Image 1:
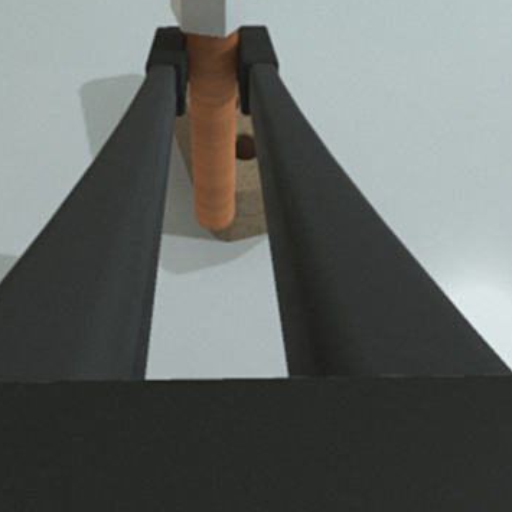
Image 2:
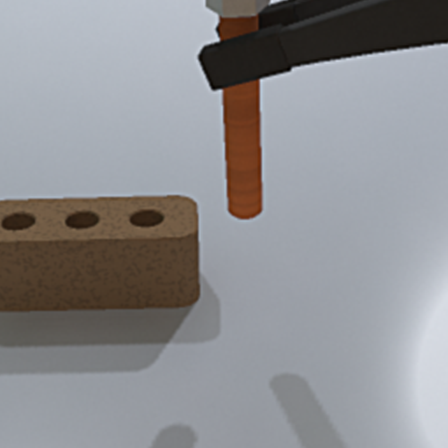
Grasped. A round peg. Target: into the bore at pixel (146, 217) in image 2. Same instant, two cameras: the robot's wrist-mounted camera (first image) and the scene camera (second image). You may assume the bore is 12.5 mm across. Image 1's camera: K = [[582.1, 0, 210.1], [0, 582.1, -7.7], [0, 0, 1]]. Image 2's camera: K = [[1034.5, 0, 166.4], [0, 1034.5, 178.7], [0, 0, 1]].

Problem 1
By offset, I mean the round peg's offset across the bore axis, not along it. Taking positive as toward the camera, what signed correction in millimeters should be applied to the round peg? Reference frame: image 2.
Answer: -24.0 mm
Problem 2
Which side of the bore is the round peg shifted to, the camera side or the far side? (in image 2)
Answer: The camera side, 24.0 mm.
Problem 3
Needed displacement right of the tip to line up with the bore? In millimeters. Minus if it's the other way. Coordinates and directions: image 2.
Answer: -34.2
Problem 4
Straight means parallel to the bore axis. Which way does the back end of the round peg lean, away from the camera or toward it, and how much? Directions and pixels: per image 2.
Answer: Toward the camera, 5 degrees.
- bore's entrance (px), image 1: (243, 146)
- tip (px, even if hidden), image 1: (214, 215)
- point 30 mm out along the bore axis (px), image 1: (254, 86)
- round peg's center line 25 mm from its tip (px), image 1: (213, 158)
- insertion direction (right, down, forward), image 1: [-0.09, 0.82, 0.56]
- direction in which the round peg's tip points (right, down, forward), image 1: [0.01, 0.83, 0.56]
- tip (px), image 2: (245, 211)
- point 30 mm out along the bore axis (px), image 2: (142, 142)
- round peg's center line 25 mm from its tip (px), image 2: (243, 147)
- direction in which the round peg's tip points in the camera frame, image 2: [0.07, 0.84, 0.54]
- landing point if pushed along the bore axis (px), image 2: (245, 250)
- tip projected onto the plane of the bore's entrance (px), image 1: (209, 244)
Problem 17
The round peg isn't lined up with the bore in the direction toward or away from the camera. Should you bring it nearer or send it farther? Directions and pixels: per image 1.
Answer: Farther
